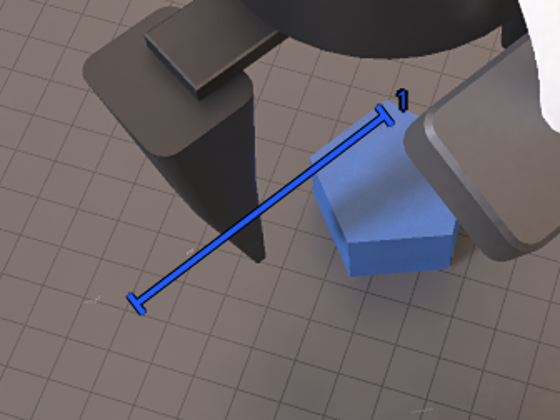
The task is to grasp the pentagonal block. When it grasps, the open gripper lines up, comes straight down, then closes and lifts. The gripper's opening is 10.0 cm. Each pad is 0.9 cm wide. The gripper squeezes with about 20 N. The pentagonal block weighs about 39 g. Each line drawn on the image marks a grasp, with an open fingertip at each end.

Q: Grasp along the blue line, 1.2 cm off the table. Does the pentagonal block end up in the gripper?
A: No
